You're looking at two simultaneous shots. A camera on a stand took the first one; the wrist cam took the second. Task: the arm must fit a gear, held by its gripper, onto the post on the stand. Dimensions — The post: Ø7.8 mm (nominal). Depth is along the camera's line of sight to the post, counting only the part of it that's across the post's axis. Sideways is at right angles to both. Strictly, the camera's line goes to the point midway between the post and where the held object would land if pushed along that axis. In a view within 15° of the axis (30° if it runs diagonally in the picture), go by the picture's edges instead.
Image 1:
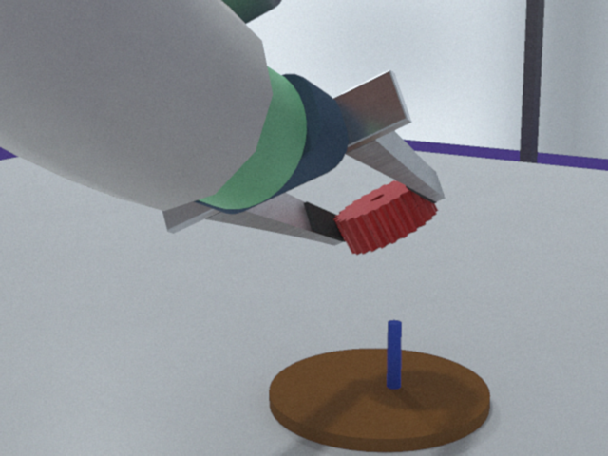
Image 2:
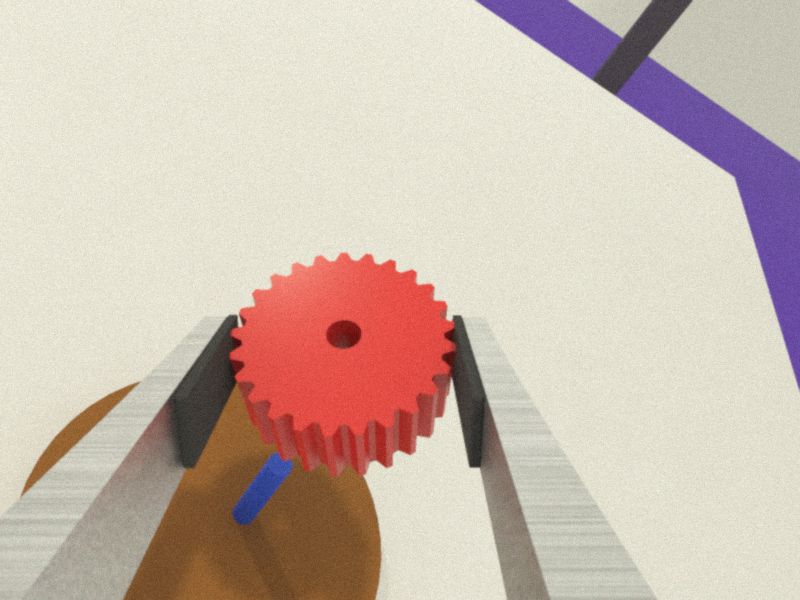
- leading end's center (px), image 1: [394, 230]
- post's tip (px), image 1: [394, 322]
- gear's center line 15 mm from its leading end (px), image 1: [381, 205]
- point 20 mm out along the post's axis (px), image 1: [395, 287]
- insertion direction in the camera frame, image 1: [0.01, 0.97, 0.24]
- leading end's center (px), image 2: [348, 380]
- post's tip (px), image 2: [280, 464]
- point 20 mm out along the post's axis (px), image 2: [303, 432]
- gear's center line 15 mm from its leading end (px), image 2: [344, 346]
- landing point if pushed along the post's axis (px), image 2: [278, 473]
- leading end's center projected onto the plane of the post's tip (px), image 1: [393, 324]
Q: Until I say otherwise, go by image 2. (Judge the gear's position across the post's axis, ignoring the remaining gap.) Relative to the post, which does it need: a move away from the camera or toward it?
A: away
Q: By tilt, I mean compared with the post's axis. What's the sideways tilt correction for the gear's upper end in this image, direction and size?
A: Right, 21°
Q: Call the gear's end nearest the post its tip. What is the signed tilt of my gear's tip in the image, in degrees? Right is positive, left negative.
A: 21°
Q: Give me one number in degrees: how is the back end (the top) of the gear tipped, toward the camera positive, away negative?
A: +17°
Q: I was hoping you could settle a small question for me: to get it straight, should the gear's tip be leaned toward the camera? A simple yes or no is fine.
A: Yes
